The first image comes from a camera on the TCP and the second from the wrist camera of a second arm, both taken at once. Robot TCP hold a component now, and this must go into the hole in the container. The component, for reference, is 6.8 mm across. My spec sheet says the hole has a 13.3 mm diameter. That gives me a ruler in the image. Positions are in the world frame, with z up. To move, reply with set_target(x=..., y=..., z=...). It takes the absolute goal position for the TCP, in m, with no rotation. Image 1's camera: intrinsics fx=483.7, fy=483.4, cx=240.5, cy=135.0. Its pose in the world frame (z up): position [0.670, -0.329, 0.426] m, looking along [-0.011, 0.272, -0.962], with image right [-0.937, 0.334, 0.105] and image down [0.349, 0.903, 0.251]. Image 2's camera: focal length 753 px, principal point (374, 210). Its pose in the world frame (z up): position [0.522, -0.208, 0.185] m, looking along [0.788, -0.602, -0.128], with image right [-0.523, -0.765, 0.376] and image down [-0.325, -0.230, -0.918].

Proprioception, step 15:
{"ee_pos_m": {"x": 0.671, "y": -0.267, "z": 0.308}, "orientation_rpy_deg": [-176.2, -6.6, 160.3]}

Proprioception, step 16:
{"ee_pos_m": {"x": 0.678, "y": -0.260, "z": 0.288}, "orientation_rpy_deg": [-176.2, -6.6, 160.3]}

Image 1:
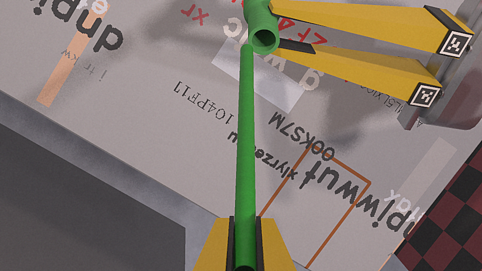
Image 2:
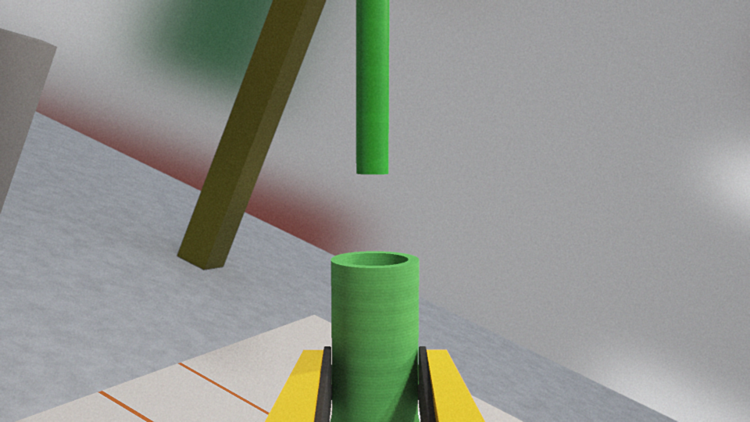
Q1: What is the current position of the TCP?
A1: {"x": 0.678, "y": -0.260, "z": 0.288}
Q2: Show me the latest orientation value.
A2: [-176.2, -6.6, 160.3]
